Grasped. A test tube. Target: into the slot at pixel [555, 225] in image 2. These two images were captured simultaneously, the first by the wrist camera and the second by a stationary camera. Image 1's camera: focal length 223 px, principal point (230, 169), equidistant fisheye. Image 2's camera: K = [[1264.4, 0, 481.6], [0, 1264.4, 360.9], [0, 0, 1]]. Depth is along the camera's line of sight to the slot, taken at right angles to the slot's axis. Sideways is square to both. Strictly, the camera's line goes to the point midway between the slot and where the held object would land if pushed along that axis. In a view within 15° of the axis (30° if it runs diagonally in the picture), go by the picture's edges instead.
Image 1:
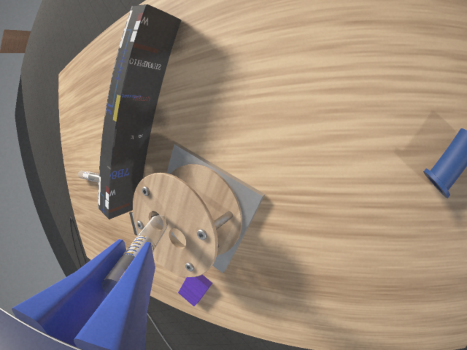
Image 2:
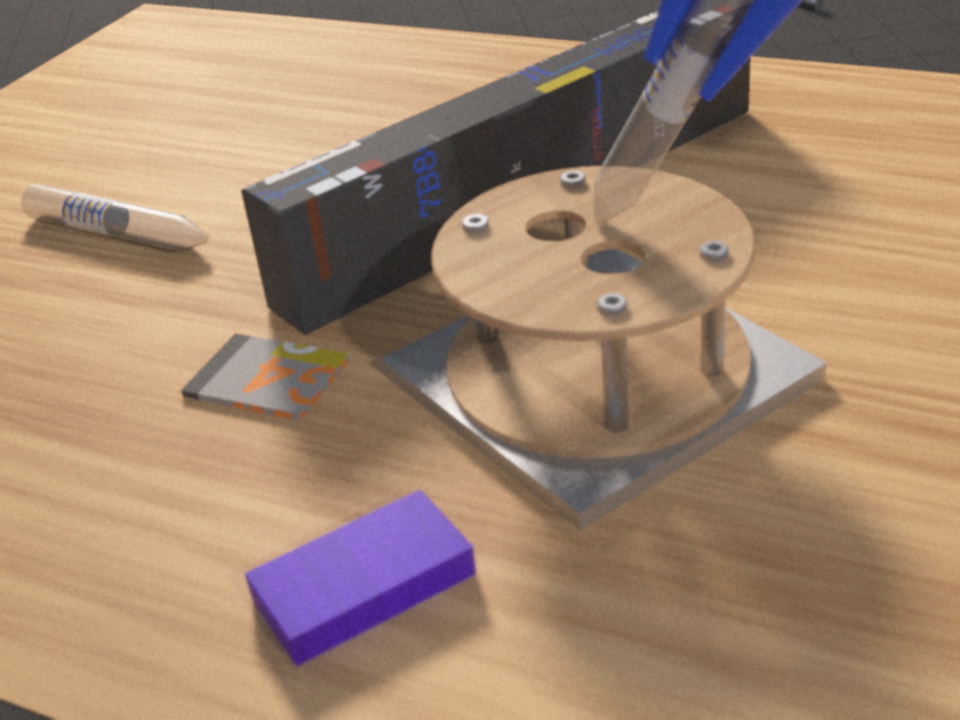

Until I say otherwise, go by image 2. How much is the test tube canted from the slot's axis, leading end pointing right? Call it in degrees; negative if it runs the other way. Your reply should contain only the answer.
-25
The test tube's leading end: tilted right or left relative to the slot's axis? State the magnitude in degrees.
left, 25°
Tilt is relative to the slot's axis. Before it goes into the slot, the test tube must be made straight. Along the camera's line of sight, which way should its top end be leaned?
Away from the camera
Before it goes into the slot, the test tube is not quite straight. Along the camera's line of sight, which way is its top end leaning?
Toward the camera
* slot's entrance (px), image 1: (155, 221)
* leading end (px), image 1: (163, 217)
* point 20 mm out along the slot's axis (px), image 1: (130, 233)
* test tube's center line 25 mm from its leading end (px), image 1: (149, 237)
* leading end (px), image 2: (599, 219)
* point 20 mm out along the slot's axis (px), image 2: (550, 141)
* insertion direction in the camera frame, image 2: [0.09, 0.81, 0.58]
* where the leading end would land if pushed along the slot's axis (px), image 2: (599, 222)
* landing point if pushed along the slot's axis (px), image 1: (164, 217)
